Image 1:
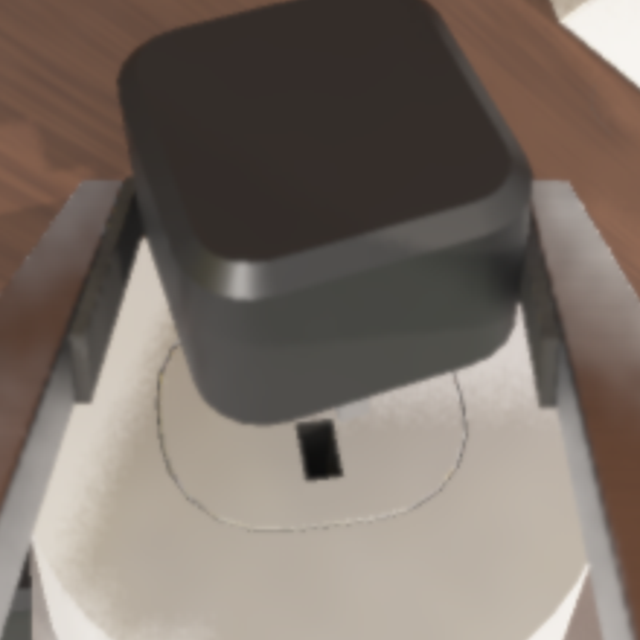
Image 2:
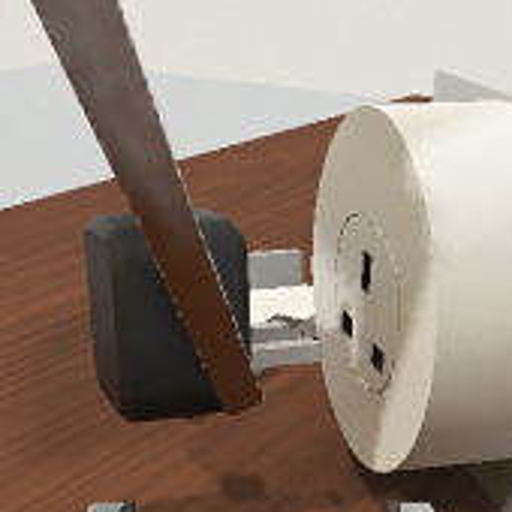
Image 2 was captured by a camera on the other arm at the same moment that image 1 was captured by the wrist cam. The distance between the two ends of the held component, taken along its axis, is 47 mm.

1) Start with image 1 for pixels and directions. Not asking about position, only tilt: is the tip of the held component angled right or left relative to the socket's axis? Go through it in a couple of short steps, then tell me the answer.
Tip at (325, 350)
30 mm back along its center line: (320, 207)
If it were straight, that would be at (335, 204)
The difference has a component of 15.2 px left
At about 8.3 px/mm, that's 15.2 / 8.3 = 1.8 mm
Its back end leans asin(1.8 / 30) = 3° that way, so its tip points right
Final answer: right
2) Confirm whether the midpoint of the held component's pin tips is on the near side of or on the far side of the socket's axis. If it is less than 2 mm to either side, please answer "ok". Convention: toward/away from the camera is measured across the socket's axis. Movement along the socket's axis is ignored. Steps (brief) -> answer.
Image 1: tip at (325, 350), socket at (310, 404)
Image 2: tip at (301, 299), socket at (364, 303)
Let g be the gap along the axis, d the offset away from image 1's camera, and s the offset to the right in image 1
s ≈ 1.7 mm
In image 1 it looks 7.3 mm out along the axis: 0.55 g + 0.84 d - 0.01 s = 7.3
In image 2 it looks 14.5 mm out along the axis: 0.94 g + 0.18 d + 0.28 s = 14.5
Solving: g = 15.2 mm, d = -1.2 mm
Final answer: ok
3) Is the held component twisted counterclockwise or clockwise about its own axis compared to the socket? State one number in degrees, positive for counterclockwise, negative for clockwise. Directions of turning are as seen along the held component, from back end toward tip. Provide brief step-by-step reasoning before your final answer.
Across its tip, its midline runs from (225, 380) to (422, 321)
Matched to the socket, that would run from (222, 365) to (428, 334)
So it's rolled about 10° counterclockwise
Final answer: 10
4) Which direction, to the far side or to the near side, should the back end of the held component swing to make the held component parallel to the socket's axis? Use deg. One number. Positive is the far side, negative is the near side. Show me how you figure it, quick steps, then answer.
Tip at (325, 350)
30 mm back along its center line: (320, 207)
If it were straight, that would be at (335, 204)
The difference has a component of 3.0 px to the near side
At about 6.27 px/mm, that's 3.0 / 6.27 = 0.5 mm
Its back end leans asin(0.5 / 30) = 1° that way, so its tip points to the far side
Final answer: 1
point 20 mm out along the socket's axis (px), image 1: (315, 320)
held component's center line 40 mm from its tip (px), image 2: (132, 315)
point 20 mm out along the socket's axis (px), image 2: (282, 309)
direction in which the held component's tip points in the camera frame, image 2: [0.96, -0.13, 0.26]
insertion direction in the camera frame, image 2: [0.97, -0.10, 0.20]
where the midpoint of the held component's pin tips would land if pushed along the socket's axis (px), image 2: (362, 295)
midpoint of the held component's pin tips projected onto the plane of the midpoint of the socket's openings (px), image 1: (321, 412)
